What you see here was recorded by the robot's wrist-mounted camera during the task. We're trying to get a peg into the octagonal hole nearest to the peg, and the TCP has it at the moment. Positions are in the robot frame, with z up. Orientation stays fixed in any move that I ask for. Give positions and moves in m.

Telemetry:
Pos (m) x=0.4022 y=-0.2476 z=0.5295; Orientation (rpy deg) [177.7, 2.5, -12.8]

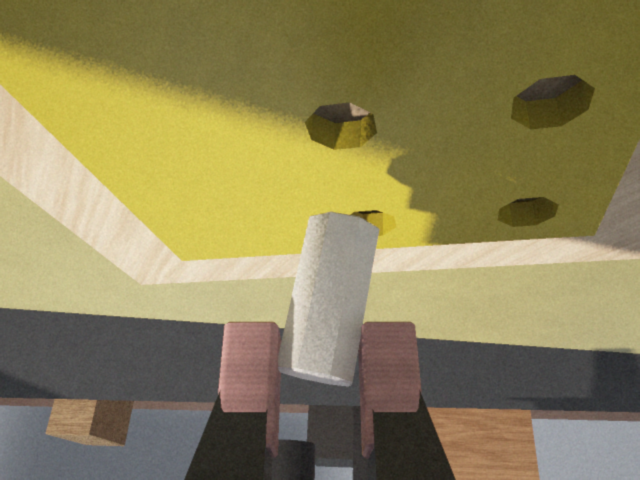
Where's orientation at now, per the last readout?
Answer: [177.7, 2.5, -12.8]
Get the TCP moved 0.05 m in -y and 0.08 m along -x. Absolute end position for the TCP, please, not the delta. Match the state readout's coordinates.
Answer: x=0.3222 y=-0.2976 z=0.5295
